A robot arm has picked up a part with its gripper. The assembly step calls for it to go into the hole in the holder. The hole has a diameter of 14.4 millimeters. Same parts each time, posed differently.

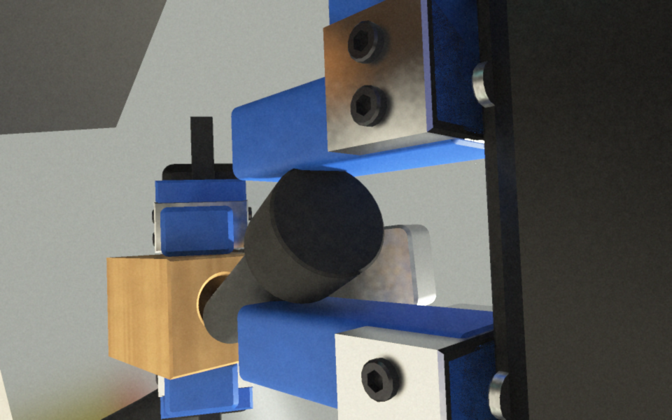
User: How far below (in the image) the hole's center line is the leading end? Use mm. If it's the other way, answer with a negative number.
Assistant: +3.4
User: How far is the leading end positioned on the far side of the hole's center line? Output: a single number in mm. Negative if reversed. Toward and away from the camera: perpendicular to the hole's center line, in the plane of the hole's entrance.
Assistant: -0.8
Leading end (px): (230, 316)

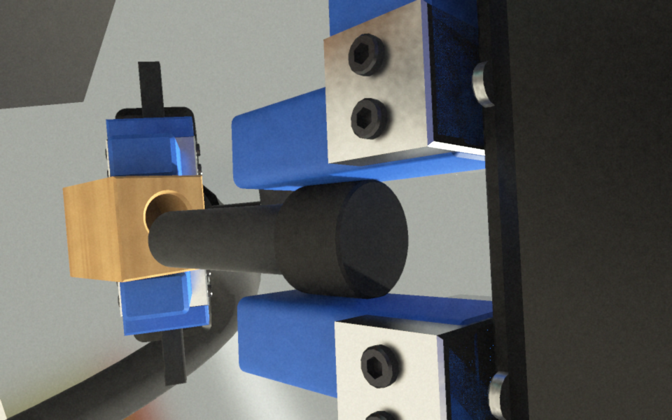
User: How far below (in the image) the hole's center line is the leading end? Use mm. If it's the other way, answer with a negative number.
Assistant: +6.1
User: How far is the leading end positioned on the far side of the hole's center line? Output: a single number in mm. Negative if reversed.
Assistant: -12.6
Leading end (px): (174, 239)
